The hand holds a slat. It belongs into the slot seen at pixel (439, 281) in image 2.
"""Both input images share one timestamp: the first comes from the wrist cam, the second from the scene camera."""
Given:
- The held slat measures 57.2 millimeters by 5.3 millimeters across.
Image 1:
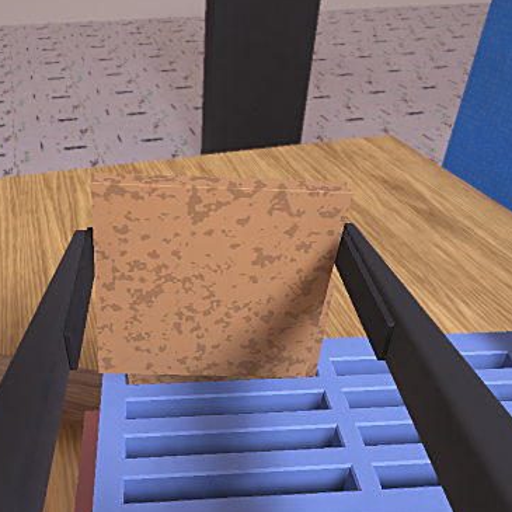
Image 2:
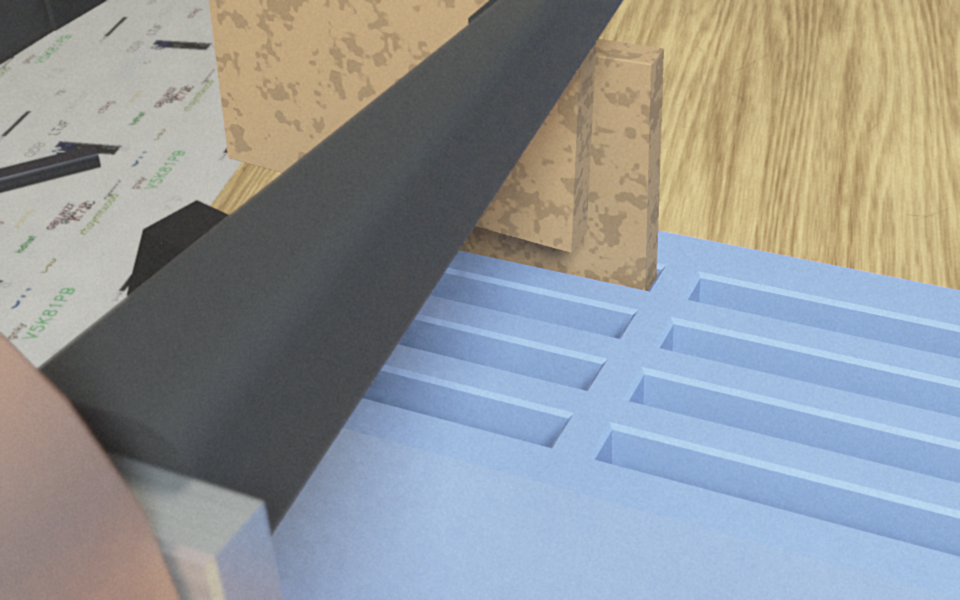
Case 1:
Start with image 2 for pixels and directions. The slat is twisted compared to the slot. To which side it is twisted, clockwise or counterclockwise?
Clockwise
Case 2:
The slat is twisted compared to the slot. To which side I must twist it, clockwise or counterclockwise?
Counterclockwise
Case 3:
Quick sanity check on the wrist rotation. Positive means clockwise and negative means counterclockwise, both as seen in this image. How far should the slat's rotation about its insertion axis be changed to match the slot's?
-2°
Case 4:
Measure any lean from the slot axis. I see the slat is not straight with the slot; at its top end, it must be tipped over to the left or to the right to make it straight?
It must be tipped to the left.
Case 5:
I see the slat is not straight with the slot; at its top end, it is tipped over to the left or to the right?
It is tipped to the right.
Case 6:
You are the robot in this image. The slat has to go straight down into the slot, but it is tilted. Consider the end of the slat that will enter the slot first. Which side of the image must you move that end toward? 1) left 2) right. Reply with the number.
2
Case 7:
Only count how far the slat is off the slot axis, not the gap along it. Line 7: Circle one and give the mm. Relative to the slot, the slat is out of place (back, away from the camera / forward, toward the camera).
Back, away from the camera, 6 mm
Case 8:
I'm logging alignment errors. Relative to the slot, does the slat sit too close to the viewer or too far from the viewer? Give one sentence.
It sits too far from the viewer.
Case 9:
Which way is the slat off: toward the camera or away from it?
Away from the camera, 6 mm.
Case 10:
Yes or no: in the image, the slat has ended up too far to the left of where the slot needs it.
Yes
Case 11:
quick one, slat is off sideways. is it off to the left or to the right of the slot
to the left
